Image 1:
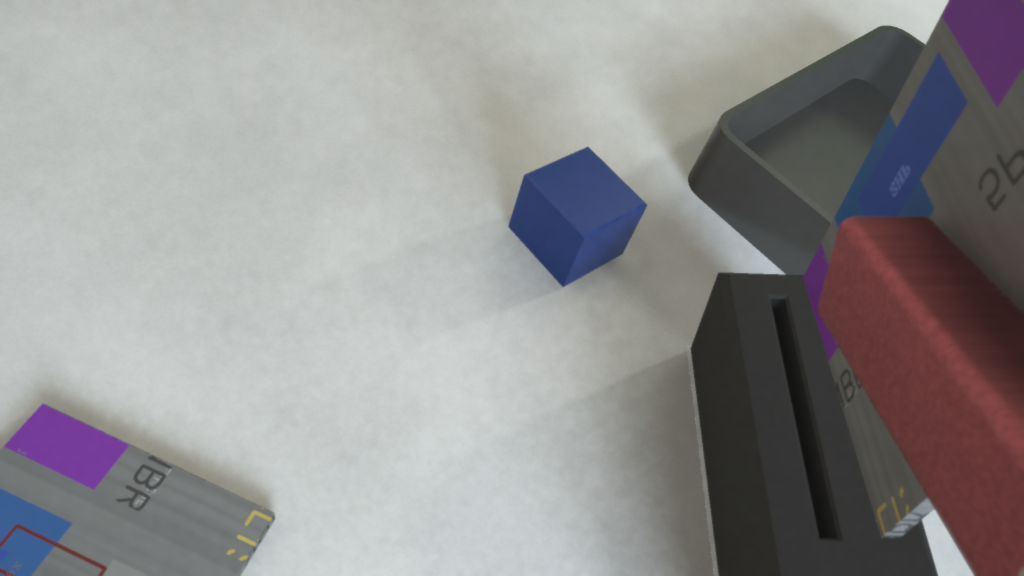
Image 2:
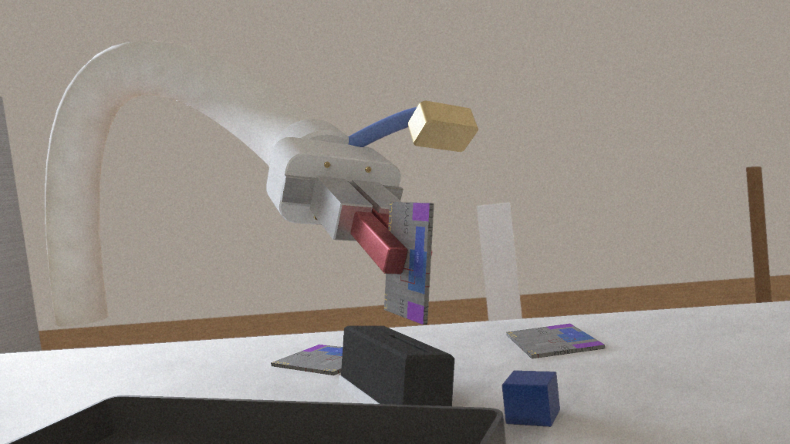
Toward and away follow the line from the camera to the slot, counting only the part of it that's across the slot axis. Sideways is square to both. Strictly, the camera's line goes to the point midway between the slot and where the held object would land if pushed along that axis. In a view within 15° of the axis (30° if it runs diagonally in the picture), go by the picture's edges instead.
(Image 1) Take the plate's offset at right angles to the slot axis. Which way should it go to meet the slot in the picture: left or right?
Left
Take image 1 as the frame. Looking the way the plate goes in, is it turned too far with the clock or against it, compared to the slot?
Against it
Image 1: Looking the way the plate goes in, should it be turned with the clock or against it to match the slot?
With it
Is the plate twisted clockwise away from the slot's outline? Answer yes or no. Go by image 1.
No
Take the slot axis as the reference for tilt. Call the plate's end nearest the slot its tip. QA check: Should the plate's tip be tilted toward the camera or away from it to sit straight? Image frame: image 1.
The tip should be tilted 2° away from the camera.
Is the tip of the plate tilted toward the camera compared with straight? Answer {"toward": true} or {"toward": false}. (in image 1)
{"toward": true}
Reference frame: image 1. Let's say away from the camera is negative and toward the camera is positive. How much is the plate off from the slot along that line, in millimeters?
+3.0 mm
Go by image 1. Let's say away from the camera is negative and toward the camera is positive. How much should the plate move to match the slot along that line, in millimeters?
-3.0 mm
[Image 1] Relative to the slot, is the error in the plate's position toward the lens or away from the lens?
Toward the lens
